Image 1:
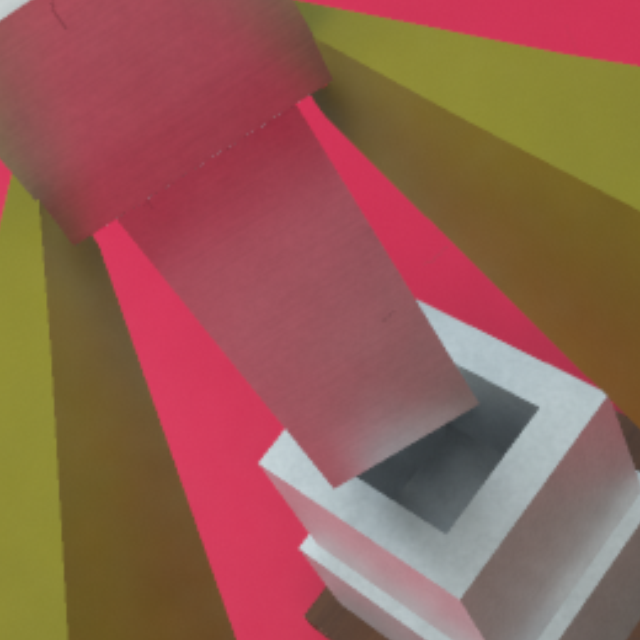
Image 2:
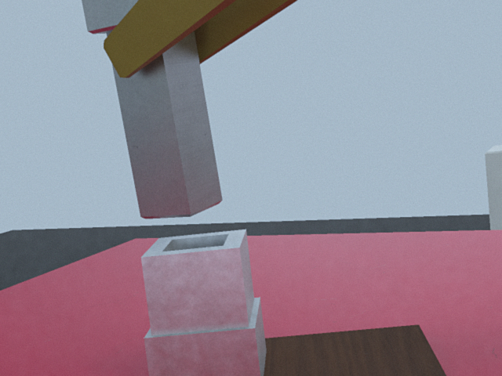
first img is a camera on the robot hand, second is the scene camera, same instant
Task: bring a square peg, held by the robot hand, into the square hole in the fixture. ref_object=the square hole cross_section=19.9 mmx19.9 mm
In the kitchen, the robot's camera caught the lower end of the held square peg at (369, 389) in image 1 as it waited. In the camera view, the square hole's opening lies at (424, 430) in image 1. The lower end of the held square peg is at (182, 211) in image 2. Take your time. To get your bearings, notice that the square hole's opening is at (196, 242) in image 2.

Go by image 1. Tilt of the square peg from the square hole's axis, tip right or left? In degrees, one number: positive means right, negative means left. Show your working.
Tip at (369, 389)
50 mm back along its center line: (198, 146)
If it were straight, that would be at (225, 139)
The difference has a component of 27.0 px left
At about 10.05 px/mm, that's 27.0 / 10.05 = 2.7 mm
Its top leans asin(2.7 / 50) = 3° that way, so its tip points right
=> 3

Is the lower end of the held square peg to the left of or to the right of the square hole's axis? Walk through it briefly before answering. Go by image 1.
Tip at (369, 389), square hole at (424, 430)
Gap along the axis ≈ 11.2 mm
Pushed straight in, it lands at (394, 433)
Its miss has a component of 27.9 px left
Scale that way ≈ 7.97 px/mm
Offset = 27.9 / 7.97 = 3.5 mm
=> left

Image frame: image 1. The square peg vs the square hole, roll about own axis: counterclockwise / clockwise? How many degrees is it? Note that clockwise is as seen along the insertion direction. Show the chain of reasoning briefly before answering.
Across its tip, its midline runs from (308, 426) to (431, 353)
Matched to the square hole, that would run from (327, 445) to (410, 335)
So it's rolled about 25° clockwise
=> clockwise, 25°

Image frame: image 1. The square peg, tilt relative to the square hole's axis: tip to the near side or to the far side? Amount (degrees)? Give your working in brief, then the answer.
If it were straight, the square peg would be seen about 33° from end-on
It's seen about 34° from end-on
Its top leans 34 - 33 = 1° to the far side, so its tip points to the near side
=> near side, 1°

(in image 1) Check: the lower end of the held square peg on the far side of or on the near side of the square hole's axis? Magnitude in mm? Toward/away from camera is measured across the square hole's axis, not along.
far side, 1.4 mm
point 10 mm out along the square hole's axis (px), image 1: (403, 390)
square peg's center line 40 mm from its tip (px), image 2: (161, 89)
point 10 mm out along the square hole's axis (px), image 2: (192, 212)
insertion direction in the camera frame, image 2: [0.11, 0.99, 0.12]
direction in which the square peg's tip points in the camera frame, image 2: [0.16, 0.98, 0.15]
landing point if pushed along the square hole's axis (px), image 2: (186, 244)

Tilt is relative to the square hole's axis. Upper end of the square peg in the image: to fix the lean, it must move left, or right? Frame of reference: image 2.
right

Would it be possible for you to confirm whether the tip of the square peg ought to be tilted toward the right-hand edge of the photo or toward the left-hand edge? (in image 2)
It ought to be tilted toward the left-hand edge.

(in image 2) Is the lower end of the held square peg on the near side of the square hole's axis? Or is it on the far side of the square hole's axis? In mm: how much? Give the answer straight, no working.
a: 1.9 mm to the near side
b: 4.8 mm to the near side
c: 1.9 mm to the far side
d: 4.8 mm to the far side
a
